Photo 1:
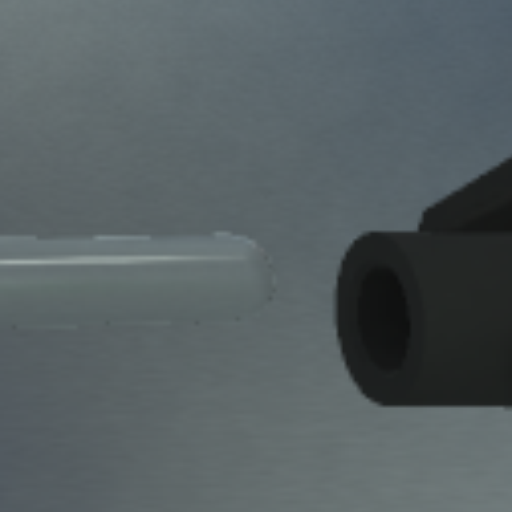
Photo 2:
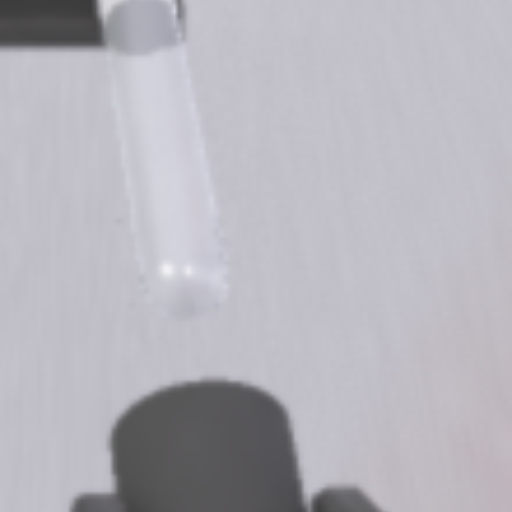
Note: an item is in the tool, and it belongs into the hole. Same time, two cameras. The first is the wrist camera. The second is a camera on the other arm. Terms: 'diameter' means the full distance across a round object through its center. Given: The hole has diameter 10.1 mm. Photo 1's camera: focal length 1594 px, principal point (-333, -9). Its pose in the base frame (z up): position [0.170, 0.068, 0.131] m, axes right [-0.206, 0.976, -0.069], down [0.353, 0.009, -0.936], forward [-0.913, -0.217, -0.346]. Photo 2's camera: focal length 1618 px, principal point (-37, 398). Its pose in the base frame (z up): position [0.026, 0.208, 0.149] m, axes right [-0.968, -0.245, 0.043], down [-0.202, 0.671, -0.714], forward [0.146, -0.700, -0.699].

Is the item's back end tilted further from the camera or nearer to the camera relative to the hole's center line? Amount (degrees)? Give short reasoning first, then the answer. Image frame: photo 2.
Tip at (190, 308)
30 mm back along its center line: (154, 101)
If it were straight, that would be at (159, 95)
The difference has a component of 5.2 px further from the camera
At about 7.17 px/mm, that's 5.2 / 7.17 = 0.7 mm
Its back end leans asin(0.7 / 30) = 1° that way, so its tip points nearer to the camera
Final answer: Further, 1°

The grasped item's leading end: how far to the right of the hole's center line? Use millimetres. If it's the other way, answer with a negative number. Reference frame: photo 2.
0.8

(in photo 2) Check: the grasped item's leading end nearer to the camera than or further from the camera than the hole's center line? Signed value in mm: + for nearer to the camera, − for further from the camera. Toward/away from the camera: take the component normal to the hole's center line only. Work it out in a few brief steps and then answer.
Photo 2: tip at (190, 308), hole at (200, 436)
Photo 1: tip at (270, 277), hole at (377, 318)
Let g be the gap along the axis, d the offset away from photo 2's camera, and s the offset to the right in photo 2
s ≈ 0.8 mm
In photo 2 it looks 12.0 mm out along the axis: 0.8 g - 0.59 d = 12.0
In photo 1 it looks 9.0 mm out along the axis: 0.88 g + 0.34 d + 0.34 s = 9.0
Solving: g = 11.7 mm, d = -4.5 mm
Final answer: 4.5

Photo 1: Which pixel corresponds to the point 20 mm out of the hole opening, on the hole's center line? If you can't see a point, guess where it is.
(176, 315)

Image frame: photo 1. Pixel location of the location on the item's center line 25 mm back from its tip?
(12, 282)

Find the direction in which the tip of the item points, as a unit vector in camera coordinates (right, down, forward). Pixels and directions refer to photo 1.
[1.00, 0.00, 0.09]

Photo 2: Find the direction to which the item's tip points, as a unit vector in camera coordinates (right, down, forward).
[0.04, 0.76, -0.64]

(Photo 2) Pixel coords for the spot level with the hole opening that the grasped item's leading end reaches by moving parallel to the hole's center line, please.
(204, 406)

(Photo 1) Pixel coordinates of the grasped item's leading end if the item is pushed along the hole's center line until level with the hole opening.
(388, 279)

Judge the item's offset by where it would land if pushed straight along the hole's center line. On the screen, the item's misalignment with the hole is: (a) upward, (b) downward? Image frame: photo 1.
(a) upward
